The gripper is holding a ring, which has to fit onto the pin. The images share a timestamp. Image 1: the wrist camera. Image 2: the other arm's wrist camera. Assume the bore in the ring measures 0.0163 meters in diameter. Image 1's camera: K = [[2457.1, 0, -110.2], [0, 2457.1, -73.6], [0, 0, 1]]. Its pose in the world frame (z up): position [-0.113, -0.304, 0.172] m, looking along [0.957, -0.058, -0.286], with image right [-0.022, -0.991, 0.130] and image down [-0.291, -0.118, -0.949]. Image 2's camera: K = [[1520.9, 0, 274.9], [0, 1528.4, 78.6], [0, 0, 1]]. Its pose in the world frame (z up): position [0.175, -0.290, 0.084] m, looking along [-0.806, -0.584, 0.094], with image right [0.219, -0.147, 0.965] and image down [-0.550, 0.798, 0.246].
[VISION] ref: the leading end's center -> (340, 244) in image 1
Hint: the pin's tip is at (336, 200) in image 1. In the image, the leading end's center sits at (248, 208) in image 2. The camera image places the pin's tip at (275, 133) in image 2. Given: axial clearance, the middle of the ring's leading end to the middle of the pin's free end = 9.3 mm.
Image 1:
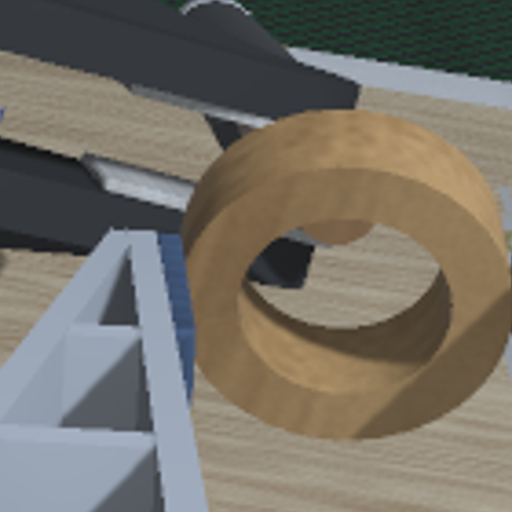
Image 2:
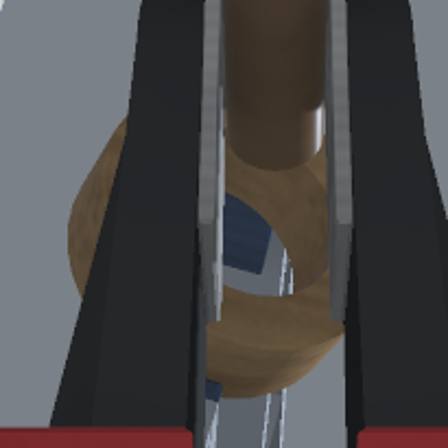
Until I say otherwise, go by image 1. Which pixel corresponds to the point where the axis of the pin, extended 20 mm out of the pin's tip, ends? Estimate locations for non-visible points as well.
(368, 241)
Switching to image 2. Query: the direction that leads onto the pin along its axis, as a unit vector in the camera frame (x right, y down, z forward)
[0.00, -0.68, -0.73]
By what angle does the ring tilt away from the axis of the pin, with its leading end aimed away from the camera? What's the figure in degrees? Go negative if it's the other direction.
-3
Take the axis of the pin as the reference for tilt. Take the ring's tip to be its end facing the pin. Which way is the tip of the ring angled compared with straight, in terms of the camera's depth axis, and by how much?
Toward the camera, 3°
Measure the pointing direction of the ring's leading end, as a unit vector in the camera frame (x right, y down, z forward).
[0.42, -0.59, -0.69]
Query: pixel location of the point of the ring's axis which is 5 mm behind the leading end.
(224, 240)
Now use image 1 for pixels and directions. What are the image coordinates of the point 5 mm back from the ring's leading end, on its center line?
(342, 280)
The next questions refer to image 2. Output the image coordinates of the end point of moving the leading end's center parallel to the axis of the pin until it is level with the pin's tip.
(247, 135)
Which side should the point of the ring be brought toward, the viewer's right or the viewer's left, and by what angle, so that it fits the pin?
The viewer's left, 25°
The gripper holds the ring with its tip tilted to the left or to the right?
The tip is tilted to the right.
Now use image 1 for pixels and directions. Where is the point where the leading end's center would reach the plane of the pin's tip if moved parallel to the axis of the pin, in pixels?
(327, 225)
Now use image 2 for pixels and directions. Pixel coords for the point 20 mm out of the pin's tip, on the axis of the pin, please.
(275, 283)
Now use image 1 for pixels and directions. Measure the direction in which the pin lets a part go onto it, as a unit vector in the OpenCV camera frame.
[0.06, -0.04, 1.00]
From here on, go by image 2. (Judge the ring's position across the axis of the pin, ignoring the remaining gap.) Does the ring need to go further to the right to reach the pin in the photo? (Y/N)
Y
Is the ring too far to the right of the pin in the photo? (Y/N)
N
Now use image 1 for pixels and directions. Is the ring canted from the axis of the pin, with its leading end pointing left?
no
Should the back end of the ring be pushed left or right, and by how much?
Right, 4°
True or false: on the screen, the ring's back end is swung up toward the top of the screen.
False
